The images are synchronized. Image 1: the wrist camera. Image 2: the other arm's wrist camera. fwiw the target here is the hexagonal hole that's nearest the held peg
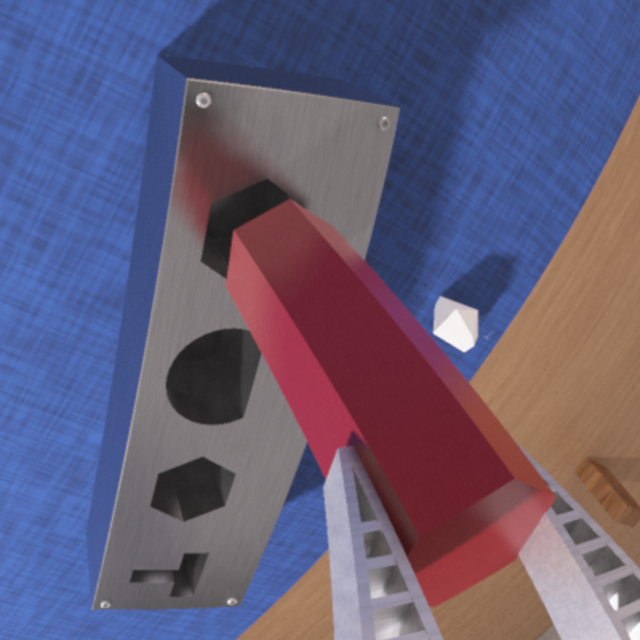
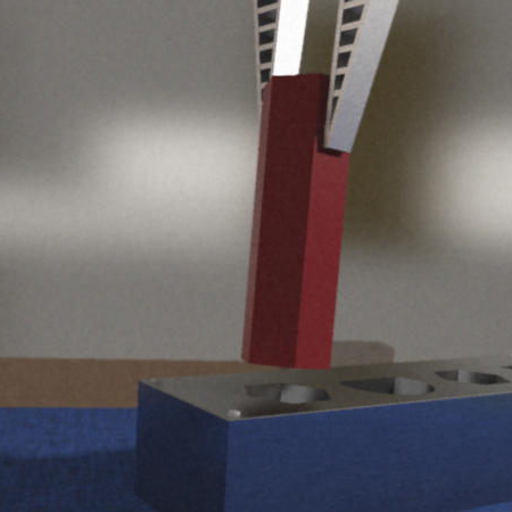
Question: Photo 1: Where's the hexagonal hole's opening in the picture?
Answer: (256, 236)
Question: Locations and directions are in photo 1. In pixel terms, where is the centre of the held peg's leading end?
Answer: (280, 256)
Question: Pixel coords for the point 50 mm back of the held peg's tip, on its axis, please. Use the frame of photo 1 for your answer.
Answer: (351, 357)
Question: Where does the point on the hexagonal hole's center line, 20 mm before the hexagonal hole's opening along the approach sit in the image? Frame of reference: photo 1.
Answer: (276, 264)
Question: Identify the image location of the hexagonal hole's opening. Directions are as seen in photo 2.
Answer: (287, 392)
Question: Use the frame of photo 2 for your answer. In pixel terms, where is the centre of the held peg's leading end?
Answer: (284, 363)
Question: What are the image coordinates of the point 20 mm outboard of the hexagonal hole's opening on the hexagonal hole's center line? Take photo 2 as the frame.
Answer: (290, 342)
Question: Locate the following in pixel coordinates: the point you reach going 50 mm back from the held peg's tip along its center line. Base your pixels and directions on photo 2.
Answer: (295, 238)
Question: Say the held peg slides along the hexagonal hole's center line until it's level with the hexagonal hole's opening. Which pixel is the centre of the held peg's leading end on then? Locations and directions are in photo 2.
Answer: (282, 389)
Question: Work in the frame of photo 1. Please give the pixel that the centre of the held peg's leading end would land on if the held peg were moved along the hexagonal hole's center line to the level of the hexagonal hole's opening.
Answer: (269, 242)
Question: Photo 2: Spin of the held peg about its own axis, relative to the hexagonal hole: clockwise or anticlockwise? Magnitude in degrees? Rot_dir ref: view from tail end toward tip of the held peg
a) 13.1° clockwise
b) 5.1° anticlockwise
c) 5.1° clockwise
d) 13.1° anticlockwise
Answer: b
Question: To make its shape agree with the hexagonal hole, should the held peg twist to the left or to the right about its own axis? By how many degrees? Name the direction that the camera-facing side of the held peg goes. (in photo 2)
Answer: Left, 5.1°
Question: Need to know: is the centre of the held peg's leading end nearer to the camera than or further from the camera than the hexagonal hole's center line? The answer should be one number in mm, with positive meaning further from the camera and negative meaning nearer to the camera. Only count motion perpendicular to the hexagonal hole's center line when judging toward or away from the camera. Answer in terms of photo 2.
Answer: 5
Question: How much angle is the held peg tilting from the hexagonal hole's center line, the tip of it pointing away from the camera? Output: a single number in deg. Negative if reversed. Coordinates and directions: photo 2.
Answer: -5.0
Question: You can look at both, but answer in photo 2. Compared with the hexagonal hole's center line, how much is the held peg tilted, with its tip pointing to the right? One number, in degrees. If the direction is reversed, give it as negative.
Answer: -1.3
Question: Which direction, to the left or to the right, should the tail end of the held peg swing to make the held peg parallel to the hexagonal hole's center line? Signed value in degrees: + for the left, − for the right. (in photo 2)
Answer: 1.3
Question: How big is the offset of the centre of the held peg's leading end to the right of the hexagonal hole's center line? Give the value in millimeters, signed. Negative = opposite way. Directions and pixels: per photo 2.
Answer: -2
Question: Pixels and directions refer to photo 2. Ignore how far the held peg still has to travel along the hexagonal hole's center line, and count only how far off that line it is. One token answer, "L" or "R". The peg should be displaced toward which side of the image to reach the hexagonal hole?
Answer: R
